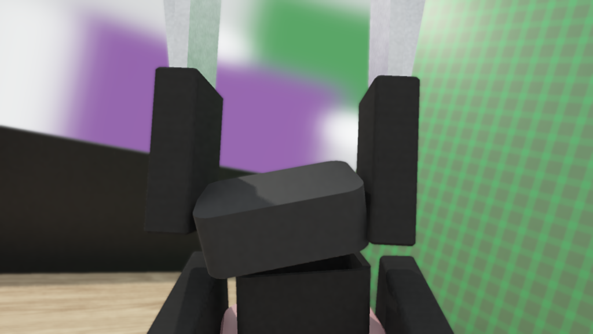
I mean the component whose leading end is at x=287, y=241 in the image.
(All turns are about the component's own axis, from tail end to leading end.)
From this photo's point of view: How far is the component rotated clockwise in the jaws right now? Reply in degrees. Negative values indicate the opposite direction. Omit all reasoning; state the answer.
-9

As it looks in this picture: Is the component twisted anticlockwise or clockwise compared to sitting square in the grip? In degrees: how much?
anticlockwise, 9°

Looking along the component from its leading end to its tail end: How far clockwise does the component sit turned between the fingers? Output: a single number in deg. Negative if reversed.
9
